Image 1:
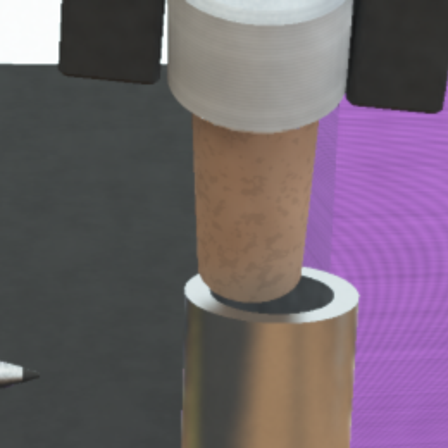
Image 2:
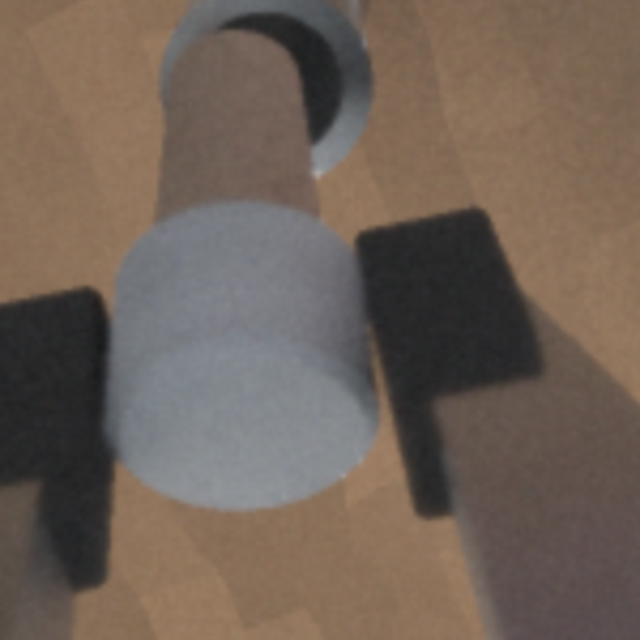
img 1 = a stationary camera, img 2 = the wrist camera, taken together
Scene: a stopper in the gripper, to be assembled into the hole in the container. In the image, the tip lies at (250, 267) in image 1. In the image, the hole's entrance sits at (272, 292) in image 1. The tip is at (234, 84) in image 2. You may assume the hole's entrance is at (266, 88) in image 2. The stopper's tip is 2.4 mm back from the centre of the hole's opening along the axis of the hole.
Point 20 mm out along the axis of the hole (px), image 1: (279, 124)
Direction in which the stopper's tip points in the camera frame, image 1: [-0.10, 0.70, 0.71]
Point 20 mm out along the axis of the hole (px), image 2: (258, 154)
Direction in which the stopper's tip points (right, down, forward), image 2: [-0.08, -0.70, 0.71]
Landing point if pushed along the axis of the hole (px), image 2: (236, 78)
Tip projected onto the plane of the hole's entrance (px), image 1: (249, 287)
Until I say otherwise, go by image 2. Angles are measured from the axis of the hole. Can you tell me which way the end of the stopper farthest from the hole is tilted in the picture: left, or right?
Right
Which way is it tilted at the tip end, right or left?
left
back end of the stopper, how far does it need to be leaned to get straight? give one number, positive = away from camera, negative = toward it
-21°
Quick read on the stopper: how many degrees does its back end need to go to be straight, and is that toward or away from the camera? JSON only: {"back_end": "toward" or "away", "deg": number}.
{"back_end": "toward", "deg": 21}
